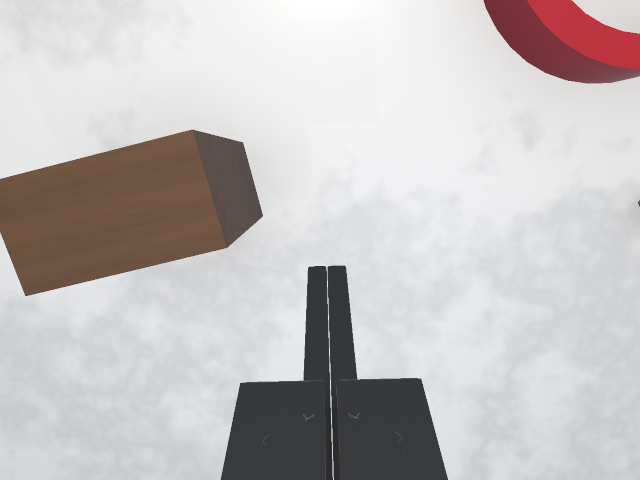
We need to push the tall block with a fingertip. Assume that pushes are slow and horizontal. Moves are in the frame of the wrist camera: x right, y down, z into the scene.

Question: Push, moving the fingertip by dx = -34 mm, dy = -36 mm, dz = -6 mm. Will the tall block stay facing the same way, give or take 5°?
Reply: No.

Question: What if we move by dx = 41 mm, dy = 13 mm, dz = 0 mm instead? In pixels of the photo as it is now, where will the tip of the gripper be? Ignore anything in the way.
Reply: [468, 336]

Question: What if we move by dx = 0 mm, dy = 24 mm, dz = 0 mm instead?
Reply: [327, 374]

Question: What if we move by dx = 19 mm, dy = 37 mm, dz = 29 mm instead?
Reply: [379, 383]

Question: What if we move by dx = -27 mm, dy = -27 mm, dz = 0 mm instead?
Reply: [234, 198]

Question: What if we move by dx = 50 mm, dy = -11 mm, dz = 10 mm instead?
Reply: [483, 255]

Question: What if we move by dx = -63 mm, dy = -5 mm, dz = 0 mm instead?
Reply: [112, 275]
